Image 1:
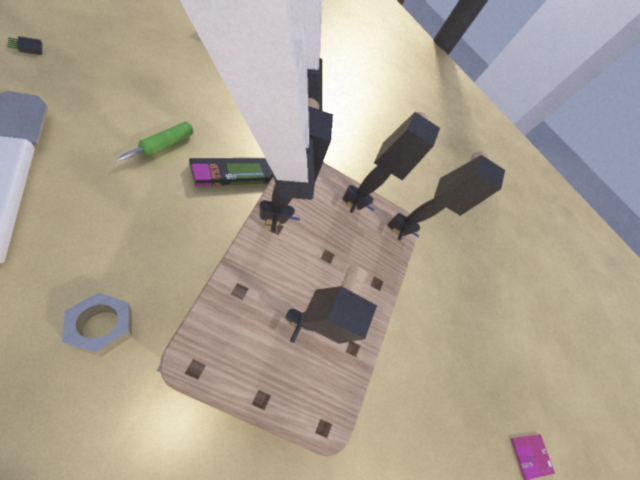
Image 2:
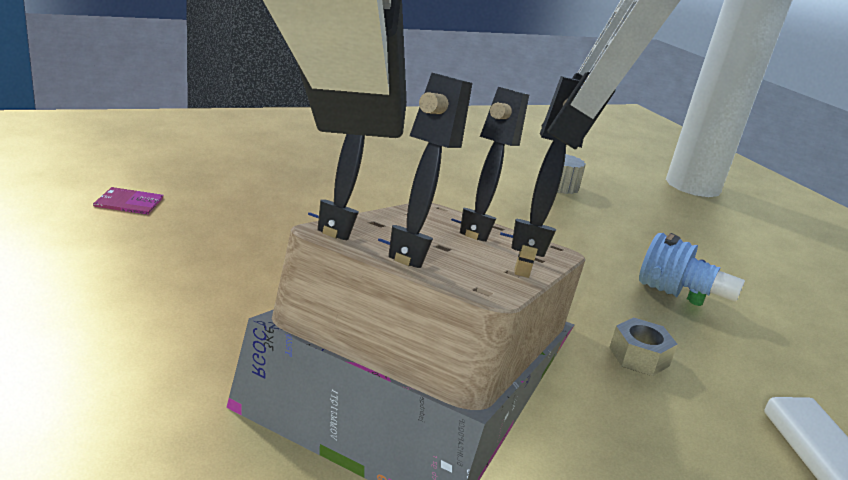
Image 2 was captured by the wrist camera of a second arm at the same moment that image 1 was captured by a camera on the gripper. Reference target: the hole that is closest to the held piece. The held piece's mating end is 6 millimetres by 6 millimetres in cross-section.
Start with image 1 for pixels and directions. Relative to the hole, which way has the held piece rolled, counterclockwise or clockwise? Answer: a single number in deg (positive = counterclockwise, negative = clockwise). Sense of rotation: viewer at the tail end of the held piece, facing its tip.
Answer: 19
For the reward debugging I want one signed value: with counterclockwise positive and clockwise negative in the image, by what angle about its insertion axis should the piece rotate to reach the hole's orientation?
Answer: -19°
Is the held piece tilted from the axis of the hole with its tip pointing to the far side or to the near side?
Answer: Near side
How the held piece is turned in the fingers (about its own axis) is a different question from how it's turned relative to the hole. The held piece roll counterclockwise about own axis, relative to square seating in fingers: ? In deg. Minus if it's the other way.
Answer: 0
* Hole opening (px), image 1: x=275, y=227
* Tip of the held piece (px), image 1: x=270, y=225
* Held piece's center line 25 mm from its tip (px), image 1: x=278, y=204
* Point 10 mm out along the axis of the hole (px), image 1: x=278, y=221
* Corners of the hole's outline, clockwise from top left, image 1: x=273, y=220, x=283, y=225, x=278, y=235, x=267, y=229
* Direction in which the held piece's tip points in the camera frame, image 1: [-0.31, 0.33, 0.89]
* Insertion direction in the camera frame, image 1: [-0.29, 0.29, 0.91]
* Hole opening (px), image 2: x=513, y=273
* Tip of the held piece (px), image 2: x=521, y=274
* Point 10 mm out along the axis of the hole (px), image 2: x=520, y=250
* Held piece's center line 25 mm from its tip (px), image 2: x=538, y=215
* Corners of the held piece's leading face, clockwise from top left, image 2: x=514, y=269, x=528, y=273, x=529, y=278, x=514, y=274
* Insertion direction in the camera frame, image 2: [-0.25, 0.94, 0.23]
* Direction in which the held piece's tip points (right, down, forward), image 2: [-0.23, 0.93, 0.28]
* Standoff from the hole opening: 1 mm
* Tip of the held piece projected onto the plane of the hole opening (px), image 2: x=520, y=276
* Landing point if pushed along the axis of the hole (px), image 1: x=270, y=225
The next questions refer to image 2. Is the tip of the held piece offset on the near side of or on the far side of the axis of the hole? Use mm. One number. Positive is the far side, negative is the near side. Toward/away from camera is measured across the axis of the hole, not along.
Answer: 0
